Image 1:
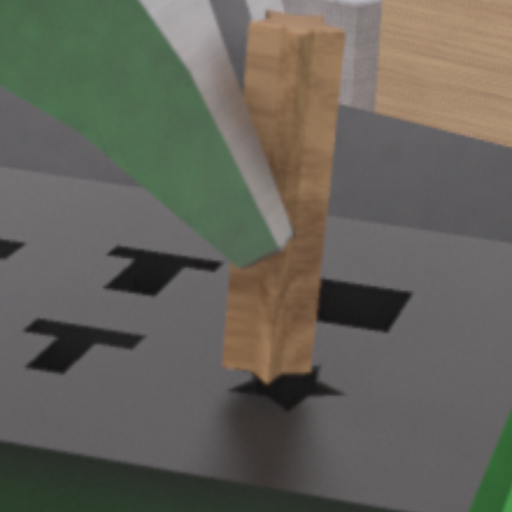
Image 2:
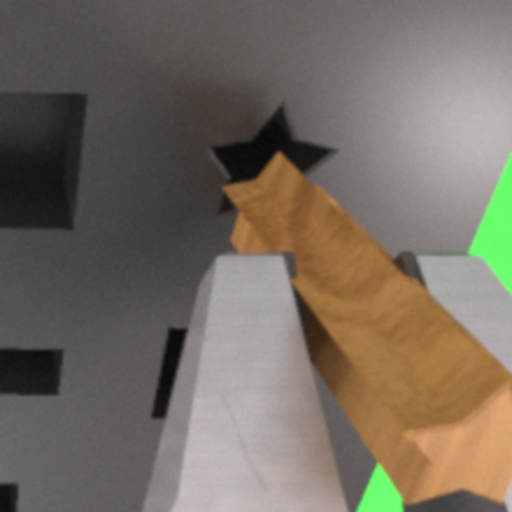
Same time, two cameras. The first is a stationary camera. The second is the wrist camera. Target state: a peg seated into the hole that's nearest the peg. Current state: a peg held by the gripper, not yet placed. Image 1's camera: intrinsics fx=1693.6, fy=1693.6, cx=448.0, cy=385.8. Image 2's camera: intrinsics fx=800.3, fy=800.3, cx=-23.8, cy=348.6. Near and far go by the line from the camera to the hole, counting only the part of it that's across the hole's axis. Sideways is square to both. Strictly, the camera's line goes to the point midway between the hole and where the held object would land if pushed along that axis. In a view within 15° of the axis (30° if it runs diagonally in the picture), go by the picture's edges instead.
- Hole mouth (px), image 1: [286, 384]
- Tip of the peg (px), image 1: [265, 364]
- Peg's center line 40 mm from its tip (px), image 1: [291, 78]
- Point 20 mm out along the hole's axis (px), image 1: [293, 246]
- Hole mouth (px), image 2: [267, 169]
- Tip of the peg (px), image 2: [267, 201]
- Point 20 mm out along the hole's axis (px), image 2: [325, 248]
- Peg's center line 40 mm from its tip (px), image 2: [429, 395]
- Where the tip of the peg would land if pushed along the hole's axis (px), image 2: [261, 192]
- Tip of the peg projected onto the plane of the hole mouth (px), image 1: [265, 381]

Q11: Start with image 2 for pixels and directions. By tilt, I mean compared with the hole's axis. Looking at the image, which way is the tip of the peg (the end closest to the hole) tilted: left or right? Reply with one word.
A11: left

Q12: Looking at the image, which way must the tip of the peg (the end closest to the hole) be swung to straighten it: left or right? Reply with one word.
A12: right

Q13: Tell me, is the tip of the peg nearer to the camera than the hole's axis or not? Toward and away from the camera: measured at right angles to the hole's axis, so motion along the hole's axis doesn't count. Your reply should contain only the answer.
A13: No

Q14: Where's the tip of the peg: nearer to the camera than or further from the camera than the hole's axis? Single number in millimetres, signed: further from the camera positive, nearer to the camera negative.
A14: 2.2

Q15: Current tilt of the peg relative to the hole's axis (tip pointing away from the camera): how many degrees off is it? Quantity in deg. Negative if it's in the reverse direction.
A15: 1.6

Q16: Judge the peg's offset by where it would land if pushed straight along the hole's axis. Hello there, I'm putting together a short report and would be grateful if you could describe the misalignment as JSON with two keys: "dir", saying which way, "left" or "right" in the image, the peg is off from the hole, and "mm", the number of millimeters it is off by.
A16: {"dir": "left", "mm": 2.0}

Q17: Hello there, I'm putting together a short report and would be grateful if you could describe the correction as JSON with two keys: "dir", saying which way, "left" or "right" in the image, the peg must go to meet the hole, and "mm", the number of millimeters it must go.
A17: {"dir": "right", "mm": 2.0}

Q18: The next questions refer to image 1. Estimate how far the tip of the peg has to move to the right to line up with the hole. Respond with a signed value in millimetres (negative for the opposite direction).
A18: 2.9

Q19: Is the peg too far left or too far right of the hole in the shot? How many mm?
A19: Left, 2.9 mm
